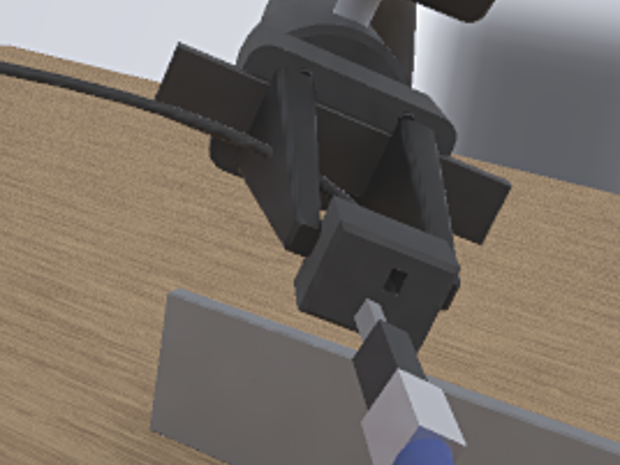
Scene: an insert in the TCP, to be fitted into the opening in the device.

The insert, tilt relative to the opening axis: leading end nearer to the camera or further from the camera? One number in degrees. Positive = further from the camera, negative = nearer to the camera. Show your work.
If it were straight, the insert would be seen about 26° from end-on
It's seen about 32° from end-on
Its back end leans 32 - 26 = 6° further from the camera, so its leading end points nearer to the camera
So: -6

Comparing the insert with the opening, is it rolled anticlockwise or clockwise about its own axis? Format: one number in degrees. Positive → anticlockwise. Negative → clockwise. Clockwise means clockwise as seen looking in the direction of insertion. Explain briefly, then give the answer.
Across its leading end, its midline runs from (360, 319) to (373, 301)
Matched to the opening, that would run from (361, 320) to (371, 300)
So it's rolled about 7° clockwise
So: -7

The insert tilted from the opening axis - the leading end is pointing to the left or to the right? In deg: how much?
Left, 2 deg

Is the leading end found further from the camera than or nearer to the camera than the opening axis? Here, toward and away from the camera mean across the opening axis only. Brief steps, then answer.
Leading end at (366, 310), opening at (395, 281)
Gap along the axis ≈ 17.9 mm
Pushed straight in, it lands at (355, 271)
Its miss has a component of 22.3 px nearer to the camera
Scale that way ≈ 4.63 px/mm
Offset = 22.3 / 4.63 = 4.8 mm
So: Nearer

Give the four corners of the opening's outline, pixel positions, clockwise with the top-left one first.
(392, 268), (408, 274), (397, 295), (382, 289)

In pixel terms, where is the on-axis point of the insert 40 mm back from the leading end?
(418, 452)

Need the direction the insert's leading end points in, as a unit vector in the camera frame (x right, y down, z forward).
[-0.15, -0.33, 0.93]

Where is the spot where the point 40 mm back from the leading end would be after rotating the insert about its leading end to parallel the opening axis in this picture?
(401, 433)
